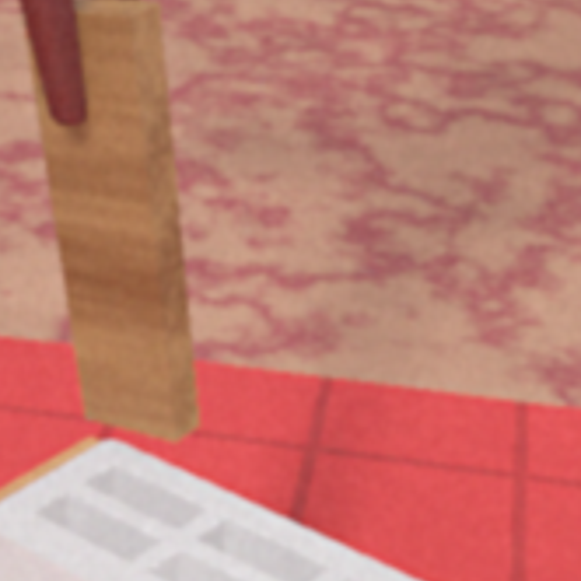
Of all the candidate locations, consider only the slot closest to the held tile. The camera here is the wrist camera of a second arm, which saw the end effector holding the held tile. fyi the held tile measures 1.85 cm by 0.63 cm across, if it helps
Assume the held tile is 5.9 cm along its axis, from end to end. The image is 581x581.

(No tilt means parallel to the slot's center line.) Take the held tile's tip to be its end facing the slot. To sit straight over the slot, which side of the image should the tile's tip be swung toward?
Left
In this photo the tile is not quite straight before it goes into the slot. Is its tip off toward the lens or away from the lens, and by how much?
Toward the lens, 3°
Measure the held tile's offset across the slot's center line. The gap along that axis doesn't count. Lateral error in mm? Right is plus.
-0.9 mm
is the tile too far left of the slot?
yes
